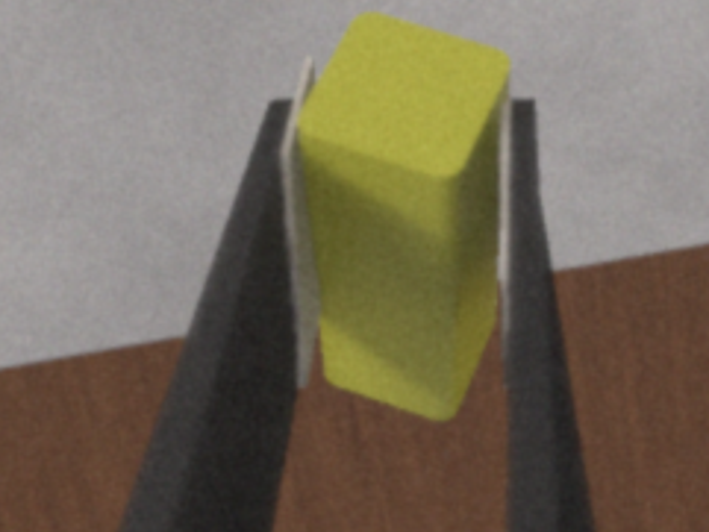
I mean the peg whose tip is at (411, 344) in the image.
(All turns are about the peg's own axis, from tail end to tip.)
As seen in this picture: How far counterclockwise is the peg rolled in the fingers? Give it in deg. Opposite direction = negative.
-20
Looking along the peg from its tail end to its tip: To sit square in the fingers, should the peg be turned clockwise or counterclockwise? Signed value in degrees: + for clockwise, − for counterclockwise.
-20
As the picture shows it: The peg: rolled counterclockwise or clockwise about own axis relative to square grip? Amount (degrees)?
20° clockwise
